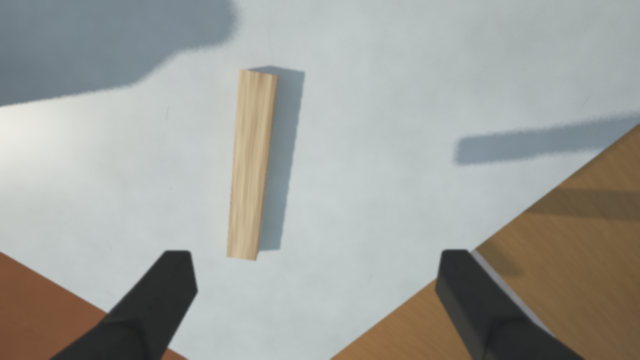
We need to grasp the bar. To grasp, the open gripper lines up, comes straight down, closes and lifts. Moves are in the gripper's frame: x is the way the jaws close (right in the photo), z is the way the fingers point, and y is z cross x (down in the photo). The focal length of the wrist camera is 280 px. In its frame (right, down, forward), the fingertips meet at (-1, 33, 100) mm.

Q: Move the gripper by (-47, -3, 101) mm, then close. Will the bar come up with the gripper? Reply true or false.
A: true

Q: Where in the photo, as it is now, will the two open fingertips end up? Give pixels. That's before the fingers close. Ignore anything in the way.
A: (185, 172) and (311, 172)

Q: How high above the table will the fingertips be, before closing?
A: 6 mm
